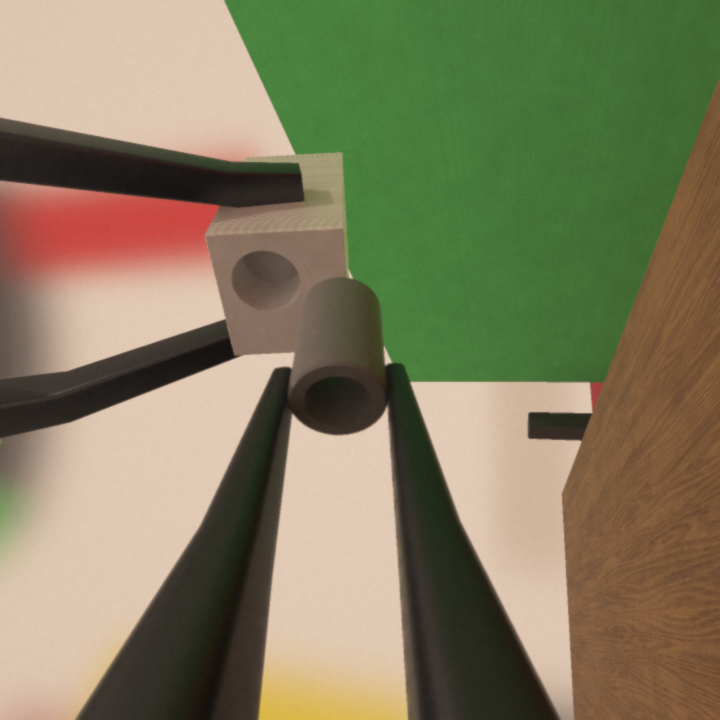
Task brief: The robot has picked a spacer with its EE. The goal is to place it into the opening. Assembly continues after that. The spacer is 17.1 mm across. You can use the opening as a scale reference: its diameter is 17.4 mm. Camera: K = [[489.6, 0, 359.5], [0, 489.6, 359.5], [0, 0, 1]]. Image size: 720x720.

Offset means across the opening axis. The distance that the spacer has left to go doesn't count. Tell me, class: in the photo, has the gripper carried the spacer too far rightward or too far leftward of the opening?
It has carried it too far rightward.

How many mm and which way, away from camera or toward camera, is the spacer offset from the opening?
7.5 mm toward the camera.

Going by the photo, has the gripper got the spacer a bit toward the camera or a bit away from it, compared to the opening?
A bit toward the camera, 7.5 mm.

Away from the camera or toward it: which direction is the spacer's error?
Toward the camera.
